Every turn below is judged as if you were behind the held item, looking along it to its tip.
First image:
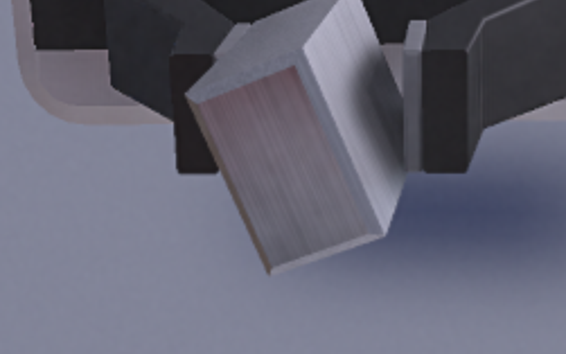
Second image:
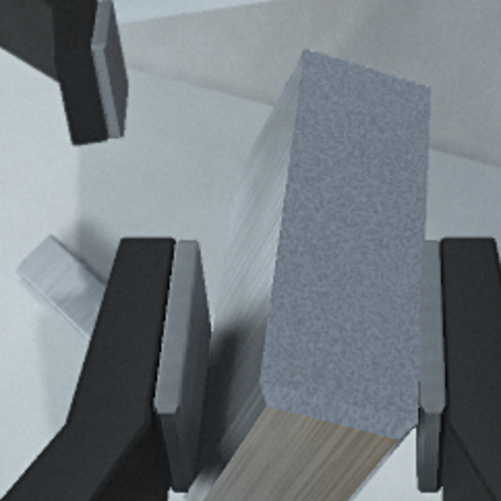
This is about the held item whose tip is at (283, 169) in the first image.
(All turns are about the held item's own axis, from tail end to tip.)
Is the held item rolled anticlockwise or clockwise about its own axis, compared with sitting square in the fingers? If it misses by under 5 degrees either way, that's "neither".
Clockwise
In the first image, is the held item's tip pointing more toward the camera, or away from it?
Toward
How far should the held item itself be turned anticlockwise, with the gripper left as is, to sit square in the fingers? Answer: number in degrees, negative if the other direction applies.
22
